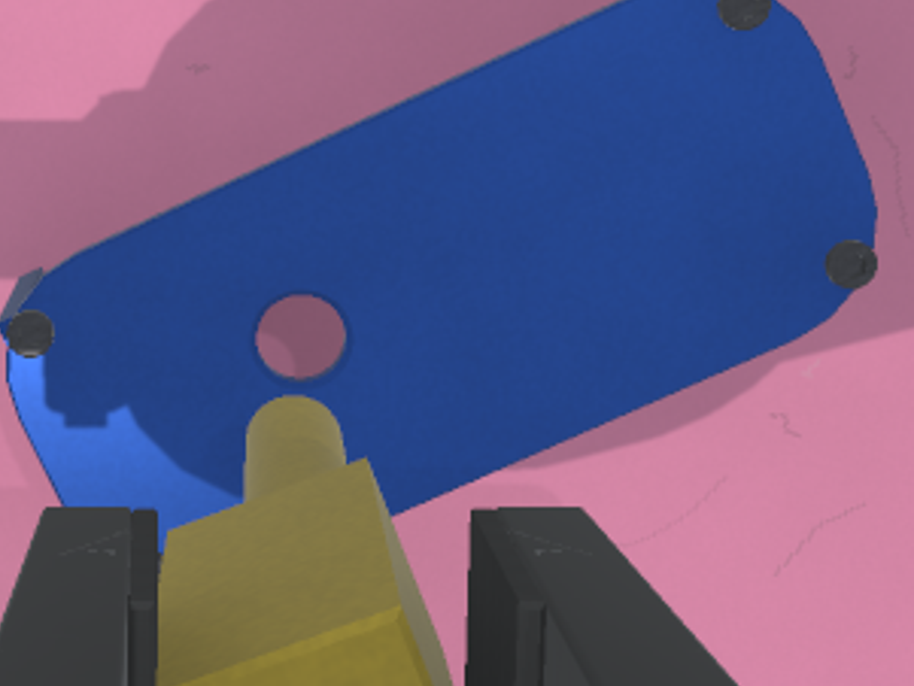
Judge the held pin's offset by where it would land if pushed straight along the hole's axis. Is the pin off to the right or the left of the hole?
It's off to the left.

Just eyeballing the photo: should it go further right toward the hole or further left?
It should go further right.

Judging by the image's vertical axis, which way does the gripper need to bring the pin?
Up

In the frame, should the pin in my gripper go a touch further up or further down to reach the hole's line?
up

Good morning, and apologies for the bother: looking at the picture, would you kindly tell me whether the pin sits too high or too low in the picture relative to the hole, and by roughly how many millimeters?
Too low, by 4 mm

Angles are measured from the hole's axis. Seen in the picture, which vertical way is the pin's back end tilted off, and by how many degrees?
Up, 2°

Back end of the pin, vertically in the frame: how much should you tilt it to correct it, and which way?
2°, down

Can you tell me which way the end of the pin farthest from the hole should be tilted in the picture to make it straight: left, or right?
Right

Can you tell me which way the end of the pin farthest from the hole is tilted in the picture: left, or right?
Left
